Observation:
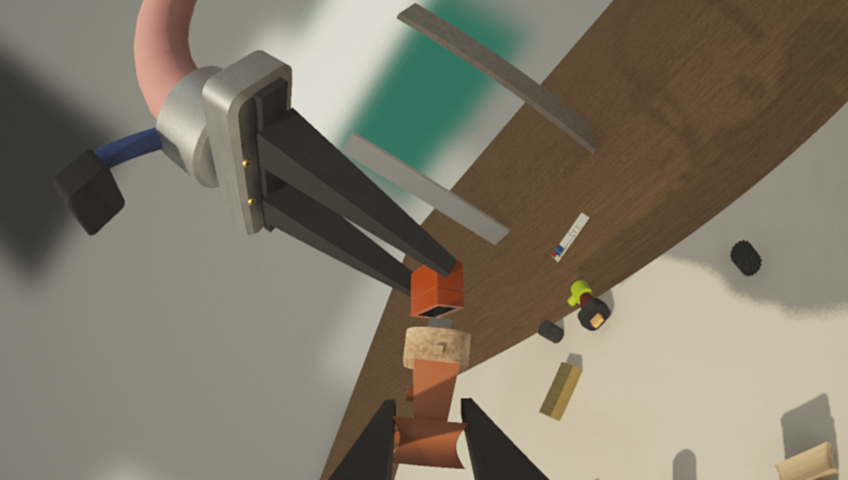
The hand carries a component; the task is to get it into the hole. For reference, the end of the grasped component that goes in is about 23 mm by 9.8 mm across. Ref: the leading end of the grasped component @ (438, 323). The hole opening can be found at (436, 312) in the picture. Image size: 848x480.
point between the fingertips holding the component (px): (428, 406)
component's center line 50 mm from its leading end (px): (427, 431)
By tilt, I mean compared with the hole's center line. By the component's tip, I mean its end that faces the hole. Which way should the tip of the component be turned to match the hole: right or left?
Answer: Left
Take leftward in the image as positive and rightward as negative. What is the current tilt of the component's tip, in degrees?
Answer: -6°
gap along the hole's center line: 8.1 mm
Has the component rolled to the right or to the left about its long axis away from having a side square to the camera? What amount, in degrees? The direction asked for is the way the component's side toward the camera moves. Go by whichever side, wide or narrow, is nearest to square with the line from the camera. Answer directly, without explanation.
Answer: right, 2°
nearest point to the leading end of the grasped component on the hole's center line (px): (436, 328)
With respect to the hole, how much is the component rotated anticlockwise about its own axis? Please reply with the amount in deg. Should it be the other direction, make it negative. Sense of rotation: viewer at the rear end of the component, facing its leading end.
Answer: 25
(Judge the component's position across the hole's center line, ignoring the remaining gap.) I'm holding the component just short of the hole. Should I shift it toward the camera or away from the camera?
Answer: I should shift it away from the camera.
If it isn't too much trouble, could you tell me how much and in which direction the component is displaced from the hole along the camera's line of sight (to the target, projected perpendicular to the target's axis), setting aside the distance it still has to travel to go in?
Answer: 10.4 mm toward the camera
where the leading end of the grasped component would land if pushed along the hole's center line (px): (438, 306)
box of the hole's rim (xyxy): [416, 305, 457, 317]
